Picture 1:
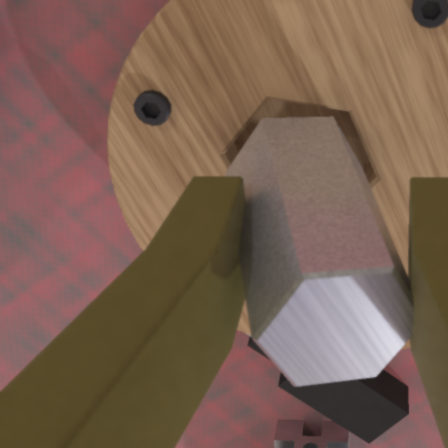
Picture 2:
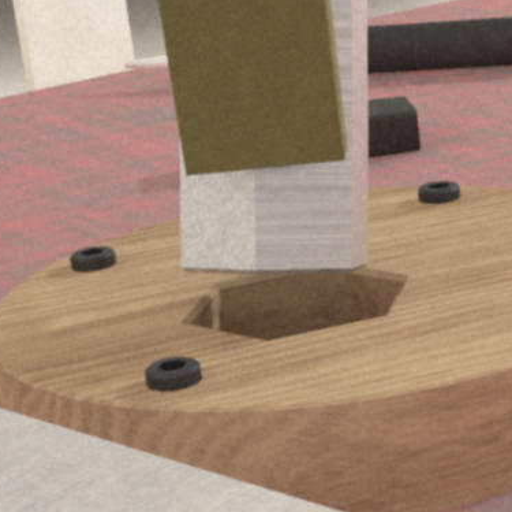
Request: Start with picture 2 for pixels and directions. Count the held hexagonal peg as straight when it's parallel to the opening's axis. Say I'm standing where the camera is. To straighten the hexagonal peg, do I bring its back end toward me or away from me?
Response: Toward
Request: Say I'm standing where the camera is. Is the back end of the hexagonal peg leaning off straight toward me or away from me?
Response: Away
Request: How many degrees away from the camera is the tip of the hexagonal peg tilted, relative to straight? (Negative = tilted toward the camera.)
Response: -14°
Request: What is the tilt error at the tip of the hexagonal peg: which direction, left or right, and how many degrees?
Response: Left, 7°
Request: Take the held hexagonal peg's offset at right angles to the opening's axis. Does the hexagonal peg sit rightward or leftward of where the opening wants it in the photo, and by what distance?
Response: Leftward, 2.3 mm
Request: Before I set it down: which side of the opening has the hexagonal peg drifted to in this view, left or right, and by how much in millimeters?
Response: Left, 2.3 millimeters
